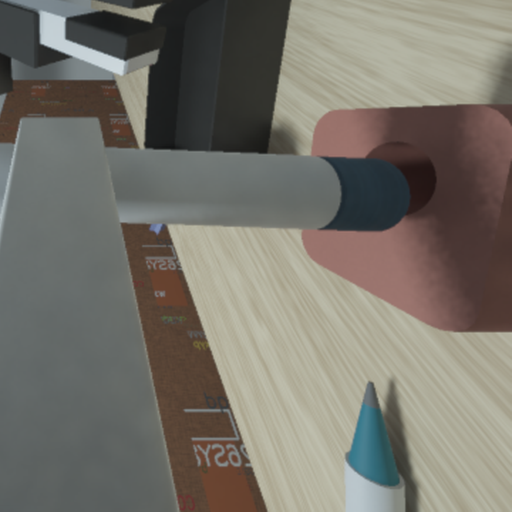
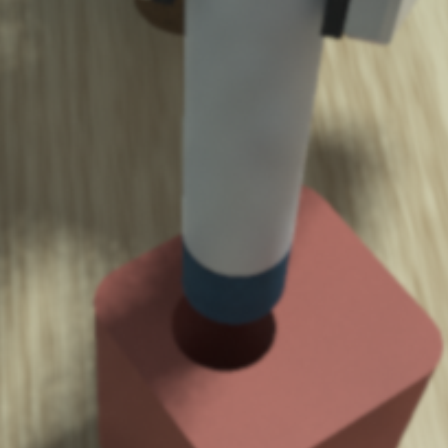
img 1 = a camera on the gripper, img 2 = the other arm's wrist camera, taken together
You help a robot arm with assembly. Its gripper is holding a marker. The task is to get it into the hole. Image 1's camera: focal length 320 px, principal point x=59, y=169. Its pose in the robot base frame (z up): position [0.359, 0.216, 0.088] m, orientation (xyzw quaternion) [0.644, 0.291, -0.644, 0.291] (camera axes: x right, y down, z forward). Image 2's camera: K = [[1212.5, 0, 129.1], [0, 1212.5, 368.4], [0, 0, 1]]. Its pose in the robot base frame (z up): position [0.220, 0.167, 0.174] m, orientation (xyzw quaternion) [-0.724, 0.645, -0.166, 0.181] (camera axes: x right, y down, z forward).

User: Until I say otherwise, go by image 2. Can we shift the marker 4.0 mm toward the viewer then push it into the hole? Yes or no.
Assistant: No. Swing the marker's back end 2° to the right, pivoting on its leading end. Then make that move, and guide it straight in.
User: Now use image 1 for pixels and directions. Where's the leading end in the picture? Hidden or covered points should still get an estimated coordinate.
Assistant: x=374, y=195
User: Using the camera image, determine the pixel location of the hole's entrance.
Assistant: x=393, y=178
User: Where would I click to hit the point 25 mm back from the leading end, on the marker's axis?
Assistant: x=256, y=190
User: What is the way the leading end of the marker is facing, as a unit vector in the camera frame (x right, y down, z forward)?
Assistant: [1.00, 0.04, 0.01]
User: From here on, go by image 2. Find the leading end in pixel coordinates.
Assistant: x=233, y=282
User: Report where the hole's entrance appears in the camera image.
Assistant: x=223, y=325
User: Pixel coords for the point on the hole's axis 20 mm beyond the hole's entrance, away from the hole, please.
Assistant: x=234, y=251
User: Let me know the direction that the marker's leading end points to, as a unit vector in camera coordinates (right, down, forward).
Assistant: [0.03, 0.46, 0.89]
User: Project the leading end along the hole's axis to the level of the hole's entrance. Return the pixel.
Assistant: x=229, y=303
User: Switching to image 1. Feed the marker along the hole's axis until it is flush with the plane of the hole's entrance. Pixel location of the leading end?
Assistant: x=403, y=195
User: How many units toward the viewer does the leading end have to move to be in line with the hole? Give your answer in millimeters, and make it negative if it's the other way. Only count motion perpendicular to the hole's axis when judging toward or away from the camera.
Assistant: -1.9
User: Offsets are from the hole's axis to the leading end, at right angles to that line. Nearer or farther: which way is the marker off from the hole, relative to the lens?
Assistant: Nearer
